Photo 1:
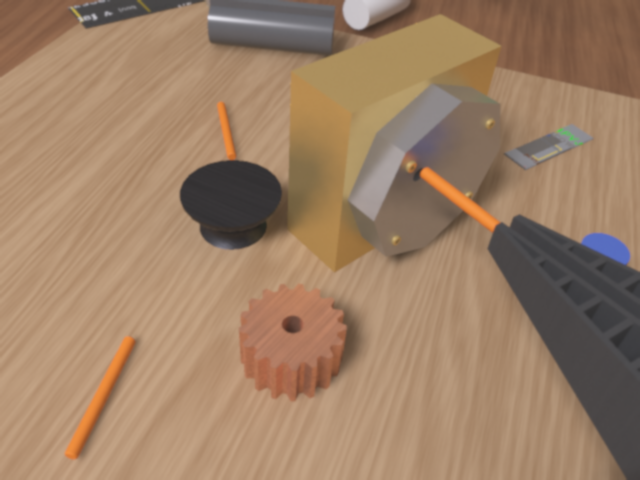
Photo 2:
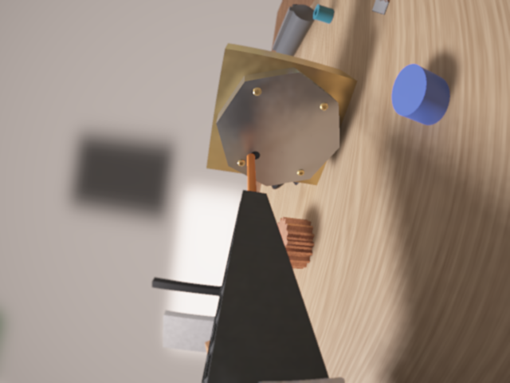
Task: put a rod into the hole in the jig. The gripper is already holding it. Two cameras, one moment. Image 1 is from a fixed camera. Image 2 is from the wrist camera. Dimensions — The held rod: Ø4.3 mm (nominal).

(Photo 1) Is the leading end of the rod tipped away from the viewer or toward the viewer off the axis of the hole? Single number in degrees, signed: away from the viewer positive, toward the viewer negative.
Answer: 2
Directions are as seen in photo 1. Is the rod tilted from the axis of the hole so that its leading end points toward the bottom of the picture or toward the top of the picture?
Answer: Up
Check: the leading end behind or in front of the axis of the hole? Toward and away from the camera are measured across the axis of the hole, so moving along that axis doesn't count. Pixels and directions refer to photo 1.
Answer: In front
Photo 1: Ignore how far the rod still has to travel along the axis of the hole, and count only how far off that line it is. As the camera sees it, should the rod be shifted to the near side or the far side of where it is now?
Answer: the far side
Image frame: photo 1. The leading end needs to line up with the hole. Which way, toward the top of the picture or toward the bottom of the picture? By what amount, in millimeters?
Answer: 2 mm down
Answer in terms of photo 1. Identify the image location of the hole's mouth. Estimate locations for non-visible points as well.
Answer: (418, 174)
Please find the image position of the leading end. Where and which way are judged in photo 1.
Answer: (424, 171)
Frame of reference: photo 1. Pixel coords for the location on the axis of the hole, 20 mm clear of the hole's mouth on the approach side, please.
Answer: (461, 205)
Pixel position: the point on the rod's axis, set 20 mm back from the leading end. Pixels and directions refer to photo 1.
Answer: (465, 203)
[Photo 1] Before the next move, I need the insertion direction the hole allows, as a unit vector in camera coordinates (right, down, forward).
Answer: [-0.65, -0.57, 0.51]
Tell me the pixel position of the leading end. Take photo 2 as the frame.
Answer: (250, 156)
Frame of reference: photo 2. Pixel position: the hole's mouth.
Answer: (255, 155)
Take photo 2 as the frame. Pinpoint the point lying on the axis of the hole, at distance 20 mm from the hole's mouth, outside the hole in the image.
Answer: (257, 174)
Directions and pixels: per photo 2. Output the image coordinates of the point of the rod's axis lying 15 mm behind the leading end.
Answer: (251, 172)
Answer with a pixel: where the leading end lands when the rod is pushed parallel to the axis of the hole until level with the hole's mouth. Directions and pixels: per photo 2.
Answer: (250, 154)
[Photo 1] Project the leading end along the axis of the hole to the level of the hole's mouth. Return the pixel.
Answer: (419, 169)
